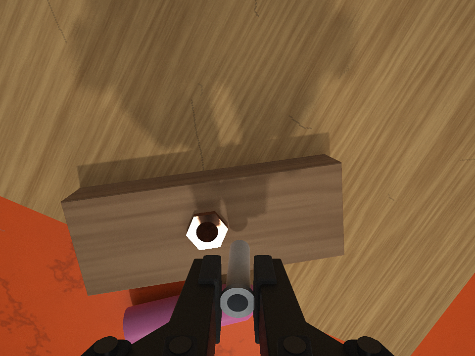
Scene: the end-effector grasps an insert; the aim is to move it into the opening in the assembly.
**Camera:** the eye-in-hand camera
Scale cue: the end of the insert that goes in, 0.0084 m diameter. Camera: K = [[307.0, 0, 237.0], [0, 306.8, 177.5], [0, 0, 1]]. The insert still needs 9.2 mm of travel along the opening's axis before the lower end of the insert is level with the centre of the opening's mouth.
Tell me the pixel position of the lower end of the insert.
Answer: (239, 248)

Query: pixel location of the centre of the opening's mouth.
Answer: (207, 232)

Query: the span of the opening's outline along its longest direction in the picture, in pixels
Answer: 22 px

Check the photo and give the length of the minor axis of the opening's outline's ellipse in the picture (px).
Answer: 20 px

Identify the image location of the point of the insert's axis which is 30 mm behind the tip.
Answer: (237, 296)

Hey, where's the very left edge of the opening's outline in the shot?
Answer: (196, 233)

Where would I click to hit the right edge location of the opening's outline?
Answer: (218, 230)

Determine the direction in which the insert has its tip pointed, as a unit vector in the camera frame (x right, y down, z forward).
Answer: [0.03, -0.29, 0.96]

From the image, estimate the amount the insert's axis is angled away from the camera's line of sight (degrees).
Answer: 30.1°

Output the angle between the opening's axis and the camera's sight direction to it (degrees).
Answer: 24.7°

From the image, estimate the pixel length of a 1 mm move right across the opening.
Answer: 2.3

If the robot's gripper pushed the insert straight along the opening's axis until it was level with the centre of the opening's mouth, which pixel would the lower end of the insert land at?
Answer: (237, 239)

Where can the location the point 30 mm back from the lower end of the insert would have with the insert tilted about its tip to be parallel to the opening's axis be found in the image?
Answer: (248, 293)

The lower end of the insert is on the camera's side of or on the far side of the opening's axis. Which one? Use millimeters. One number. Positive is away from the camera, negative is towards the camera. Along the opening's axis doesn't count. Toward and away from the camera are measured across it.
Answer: 5

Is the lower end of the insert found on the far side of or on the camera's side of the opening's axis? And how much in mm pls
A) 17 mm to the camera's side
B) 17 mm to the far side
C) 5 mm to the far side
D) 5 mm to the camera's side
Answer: C

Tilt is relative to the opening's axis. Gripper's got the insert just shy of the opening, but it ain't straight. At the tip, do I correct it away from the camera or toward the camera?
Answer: Away

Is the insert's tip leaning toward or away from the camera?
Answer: It's leaning toward the camera.

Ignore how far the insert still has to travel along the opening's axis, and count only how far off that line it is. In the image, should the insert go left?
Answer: Yes

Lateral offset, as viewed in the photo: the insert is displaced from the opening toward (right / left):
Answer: Right
